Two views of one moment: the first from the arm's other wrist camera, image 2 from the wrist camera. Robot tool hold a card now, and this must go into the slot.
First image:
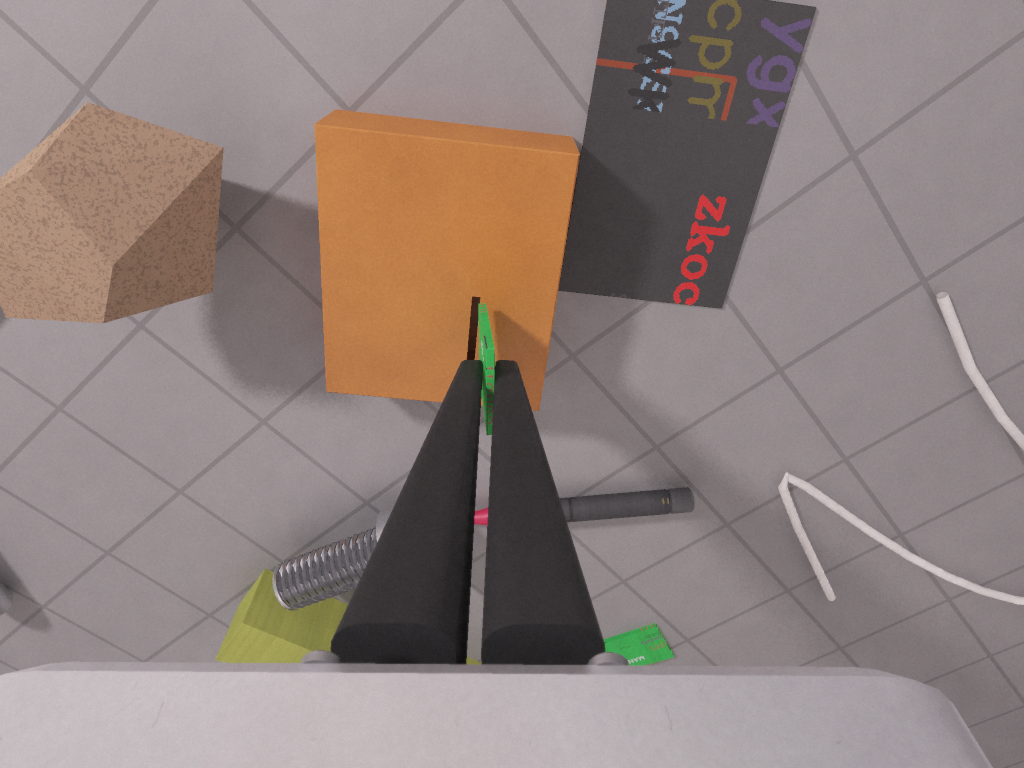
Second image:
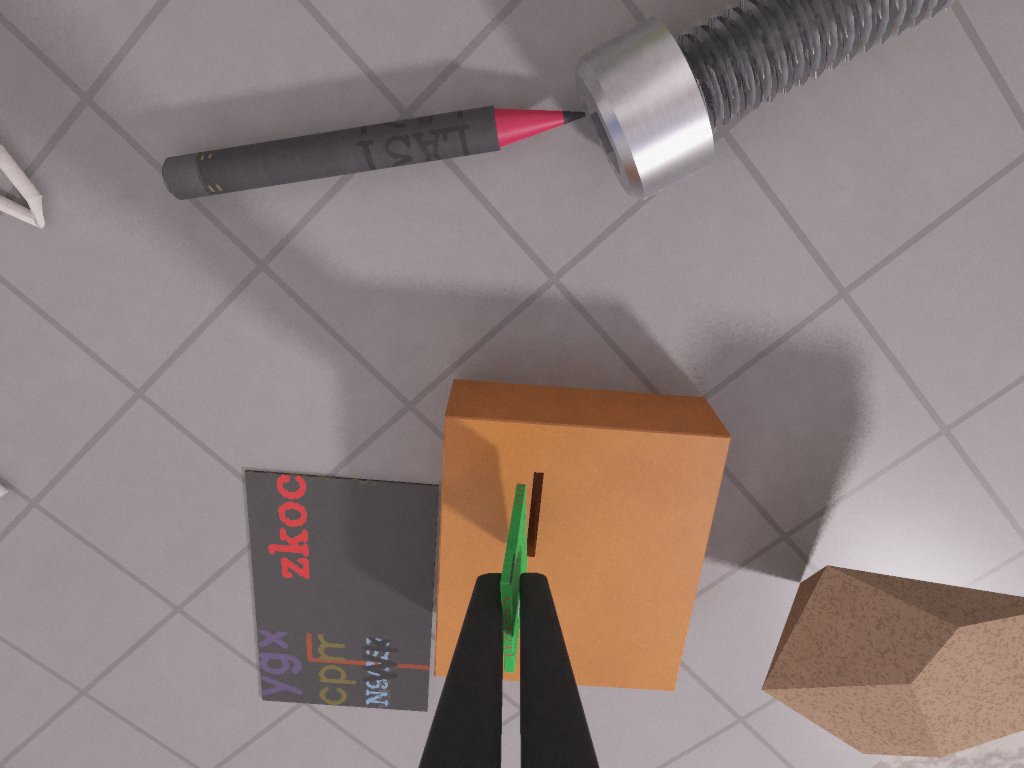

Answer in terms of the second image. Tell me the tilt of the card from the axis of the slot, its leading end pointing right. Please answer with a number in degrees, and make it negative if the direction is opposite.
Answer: 6
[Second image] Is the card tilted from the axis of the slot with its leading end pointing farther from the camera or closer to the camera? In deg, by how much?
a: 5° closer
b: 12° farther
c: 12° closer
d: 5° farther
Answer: a
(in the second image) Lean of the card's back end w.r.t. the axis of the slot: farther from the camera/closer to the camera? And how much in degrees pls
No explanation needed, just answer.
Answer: 5° farther
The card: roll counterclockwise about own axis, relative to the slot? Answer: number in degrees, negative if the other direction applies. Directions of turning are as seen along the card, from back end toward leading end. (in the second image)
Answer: 6
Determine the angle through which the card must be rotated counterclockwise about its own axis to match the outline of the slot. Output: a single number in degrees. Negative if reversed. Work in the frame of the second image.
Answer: -6
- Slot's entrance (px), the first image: (472, 334)
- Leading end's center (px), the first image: (482, 342)
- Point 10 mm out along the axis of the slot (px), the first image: (471, 350)
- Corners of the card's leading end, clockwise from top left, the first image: (478, 303), (485, 303), (486, 379), (479, 379)
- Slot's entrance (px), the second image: (534, 515)
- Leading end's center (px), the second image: (522, 524)
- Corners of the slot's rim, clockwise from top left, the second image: (533, 472), (543, 472), (534, 557), (525, 556)
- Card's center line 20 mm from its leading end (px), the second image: (513, 585)
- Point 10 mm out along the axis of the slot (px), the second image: (535, 540)
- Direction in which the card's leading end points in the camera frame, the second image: [0.11, -0.44, 0.89]
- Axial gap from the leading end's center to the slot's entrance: 0.42 cm
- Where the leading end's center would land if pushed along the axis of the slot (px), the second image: (522, 514)
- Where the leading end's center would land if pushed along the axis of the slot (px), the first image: (483, 335)
